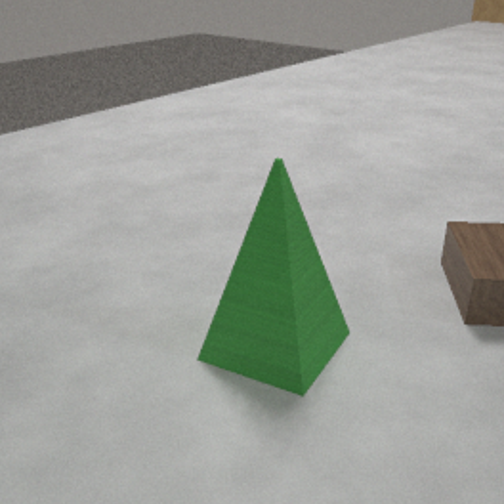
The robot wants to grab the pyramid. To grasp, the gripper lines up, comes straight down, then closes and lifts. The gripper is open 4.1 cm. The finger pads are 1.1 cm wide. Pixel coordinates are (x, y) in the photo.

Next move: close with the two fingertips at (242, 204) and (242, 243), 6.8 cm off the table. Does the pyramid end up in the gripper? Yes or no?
No
